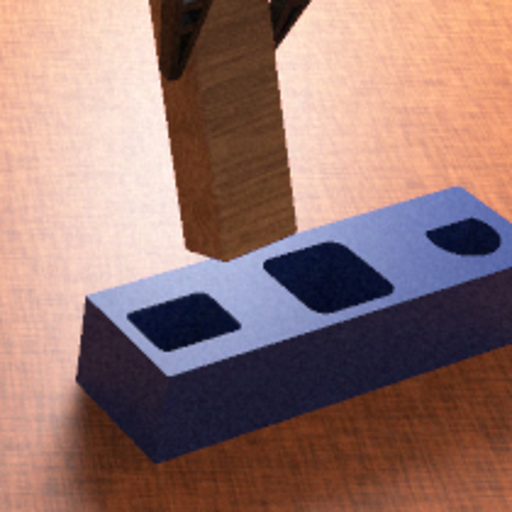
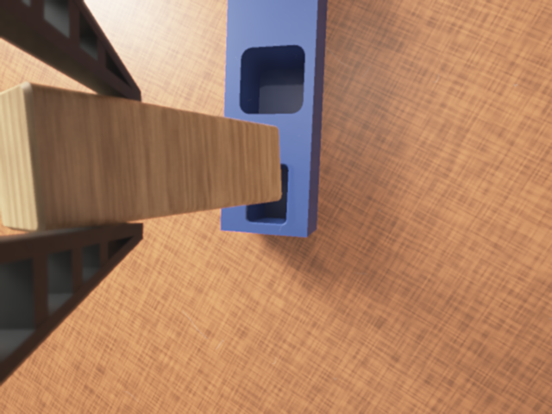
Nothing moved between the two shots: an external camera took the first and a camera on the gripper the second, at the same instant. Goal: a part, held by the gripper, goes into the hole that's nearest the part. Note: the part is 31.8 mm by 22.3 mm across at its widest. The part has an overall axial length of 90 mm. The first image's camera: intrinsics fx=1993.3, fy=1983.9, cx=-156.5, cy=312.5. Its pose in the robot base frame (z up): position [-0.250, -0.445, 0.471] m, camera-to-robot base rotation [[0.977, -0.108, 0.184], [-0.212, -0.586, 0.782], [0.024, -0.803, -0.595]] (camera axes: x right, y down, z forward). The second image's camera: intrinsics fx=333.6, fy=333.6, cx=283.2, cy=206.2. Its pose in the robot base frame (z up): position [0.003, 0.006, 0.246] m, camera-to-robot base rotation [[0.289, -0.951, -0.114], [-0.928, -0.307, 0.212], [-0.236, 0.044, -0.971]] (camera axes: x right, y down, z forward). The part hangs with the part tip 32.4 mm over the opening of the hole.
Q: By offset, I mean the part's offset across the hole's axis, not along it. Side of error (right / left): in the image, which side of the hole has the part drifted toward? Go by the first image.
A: Right
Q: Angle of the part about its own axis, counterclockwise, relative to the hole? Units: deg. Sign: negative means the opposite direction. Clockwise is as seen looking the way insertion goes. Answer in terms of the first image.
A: 3
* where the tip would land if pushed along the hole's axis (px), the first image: (227, 321)
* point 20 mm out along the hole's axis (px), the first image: (191, 273)
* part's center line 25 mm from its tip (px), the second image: (221, 164)
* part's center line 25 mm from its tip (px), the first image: (231, 171)
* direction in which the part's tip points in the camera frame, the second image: [0.55, -0.10, 0.83]
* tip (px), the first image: (241, 242)
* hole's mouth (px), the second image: (267, 193)
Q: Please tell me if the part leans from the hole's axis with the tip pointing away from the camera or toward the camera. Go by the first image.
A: toward
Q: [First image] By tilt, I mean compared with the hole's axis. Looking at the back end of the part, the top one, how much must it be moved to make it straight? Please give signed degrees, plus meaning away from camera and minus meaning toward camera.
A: -12°
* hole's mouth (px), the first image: (183, 321)
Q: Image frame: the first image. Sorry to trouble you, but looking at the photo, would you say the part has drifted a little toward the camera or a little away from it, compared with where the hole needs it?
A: away
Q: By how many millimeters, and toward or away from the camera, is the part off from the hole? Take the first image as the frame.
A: 4.1 mm away from the camera.
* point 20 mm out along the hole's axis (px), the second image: (255, 194)
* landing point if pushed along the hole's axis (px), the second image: (279, 169)
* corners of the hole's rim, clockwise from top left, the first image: (124, 315), (203, 291), (243, 327), (163, 352)
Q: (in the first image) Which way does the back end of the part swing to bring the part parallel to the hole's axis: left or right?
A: right
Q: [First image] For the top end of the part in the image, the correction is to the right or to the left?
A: right
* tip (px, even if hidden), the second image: (260, 164)
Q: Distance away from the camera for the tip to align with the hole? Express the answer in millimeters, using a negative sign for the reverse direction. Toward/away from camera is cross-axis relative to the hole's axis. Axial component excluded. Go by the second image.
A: 5.4
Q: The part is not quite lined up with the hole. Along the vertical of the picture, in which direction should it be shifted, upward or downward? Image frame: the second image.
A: Downward
